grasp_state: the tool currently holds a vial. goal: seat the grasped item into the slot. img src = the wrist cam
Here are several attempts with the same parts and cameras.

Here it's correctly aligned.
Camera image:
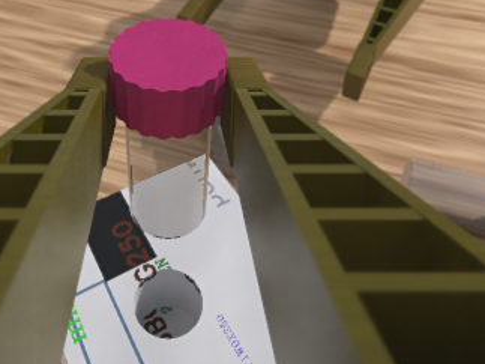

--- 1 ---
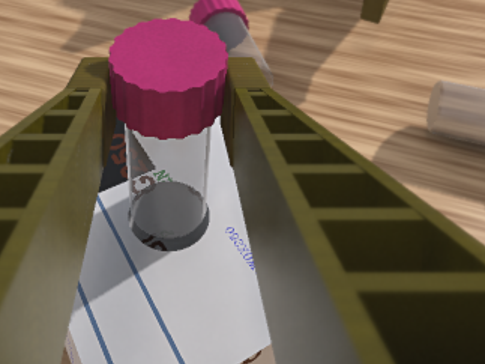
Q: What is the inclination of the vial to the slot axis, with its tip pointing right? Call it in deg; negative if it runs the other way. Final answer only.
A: 0
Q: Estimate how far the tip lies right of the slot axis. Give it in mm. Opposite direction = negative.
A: -0.2
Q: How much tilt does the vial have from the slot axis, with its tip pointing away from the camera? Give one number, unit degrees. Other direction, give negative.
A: 0
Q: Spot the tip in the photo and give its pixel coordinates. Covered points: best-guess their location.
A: [168, 205]
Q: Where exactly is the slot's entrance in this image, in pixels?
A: [169, 214]

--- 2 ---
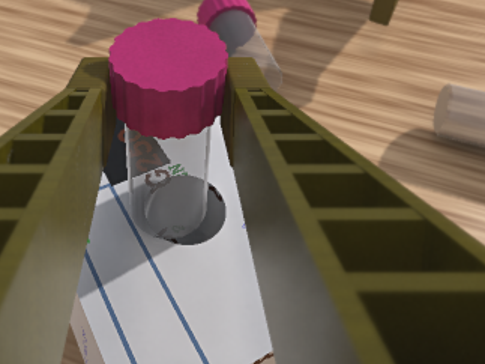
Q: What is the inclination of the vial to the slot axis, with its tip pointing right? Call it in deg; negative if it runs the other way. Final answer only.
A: 2
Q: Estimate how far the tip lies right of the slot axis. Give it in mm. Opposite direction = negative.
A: -4.8
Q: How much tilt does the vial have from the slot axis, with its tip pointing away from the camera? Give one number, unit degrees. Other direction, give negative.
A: 0
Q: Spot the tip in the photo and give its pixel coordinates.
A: [168, 206]
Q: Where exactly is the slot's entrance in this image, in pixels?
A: [185, 207]

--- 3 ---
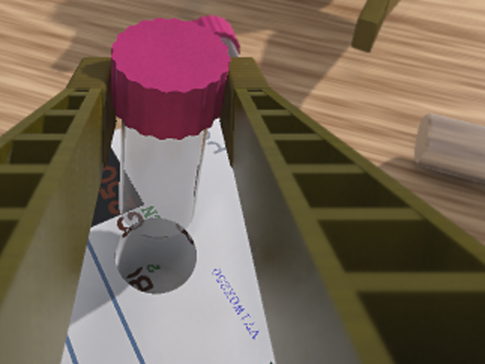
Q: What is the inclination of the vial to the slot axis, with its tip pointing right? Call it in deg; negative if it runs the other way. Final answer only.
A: -2
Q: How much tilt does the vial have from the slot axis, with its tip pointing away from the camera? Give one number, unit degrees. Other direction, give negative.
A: 0
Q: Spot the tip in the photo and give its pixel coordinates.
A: [157, 205]
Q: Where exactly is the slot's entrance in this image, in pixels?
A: [156, 253]

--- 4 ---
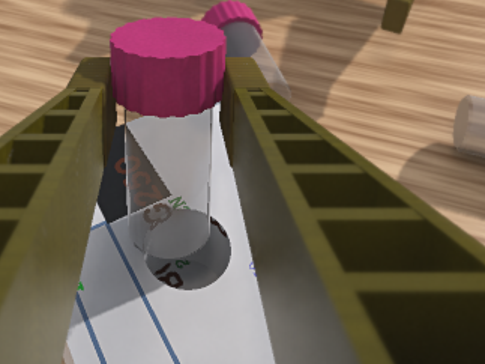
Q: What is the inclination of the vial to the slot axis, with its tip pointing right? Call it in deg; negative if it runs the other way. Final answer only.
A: 1
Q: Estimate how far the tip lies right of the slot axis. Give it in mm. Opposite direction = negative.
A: -4.6
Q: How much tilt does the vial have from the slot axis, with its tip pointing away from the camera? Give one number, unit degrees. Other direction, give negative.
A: -15
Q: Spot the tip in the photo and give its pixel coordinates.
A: [169, 231]
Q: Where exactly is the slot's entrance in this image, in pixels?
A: [186, 246]

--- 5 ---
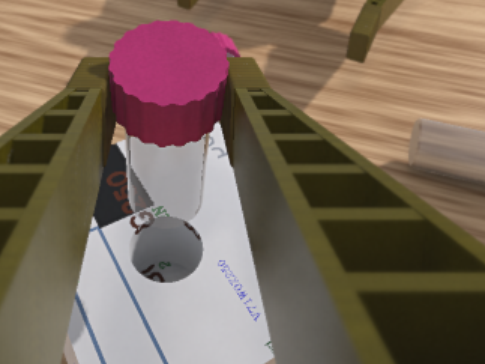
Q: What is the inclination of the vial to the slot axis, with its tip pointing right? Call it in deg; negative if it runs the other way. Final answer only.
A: -1
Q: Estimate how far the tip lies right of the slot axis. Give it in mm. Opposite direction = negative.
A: 0.0
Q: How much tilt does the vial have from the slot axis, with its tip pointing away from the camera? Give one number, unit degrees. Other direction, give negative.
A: 9
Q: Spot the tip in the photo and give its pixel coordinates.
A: [165, 194]
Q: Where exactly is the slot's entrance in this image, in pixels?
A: [166, 247]

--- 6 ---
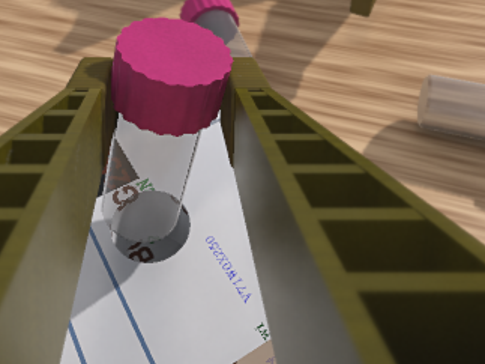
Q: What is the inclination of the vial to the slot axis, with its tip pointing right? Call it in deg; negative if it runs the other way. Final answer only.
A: -13
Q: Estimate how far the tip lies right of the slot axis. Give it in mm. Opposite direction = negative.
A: -2.5
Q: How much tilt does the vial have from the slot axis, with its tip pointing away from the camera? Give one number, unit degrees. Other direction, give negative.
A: -4
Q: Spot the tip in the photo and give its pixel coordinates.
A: [139, 210]
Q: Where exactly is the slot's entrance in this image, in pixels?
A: [150, 224]

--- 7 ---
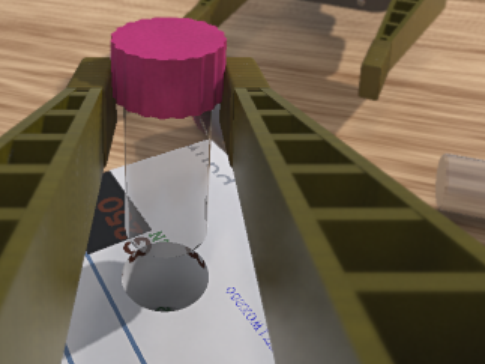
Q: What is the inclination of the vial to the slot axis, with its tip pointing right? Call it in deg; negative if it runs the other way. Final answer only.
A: -1
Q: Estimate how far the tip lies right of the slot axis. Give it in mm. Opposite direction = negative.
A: 0.4
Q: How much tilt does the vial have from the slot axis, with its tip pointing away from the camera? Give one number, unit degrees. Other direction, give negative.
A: -1
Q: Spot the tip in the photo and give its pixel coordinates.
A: [166, 229]
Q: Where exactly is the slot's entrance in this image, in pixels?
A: [165, 274]
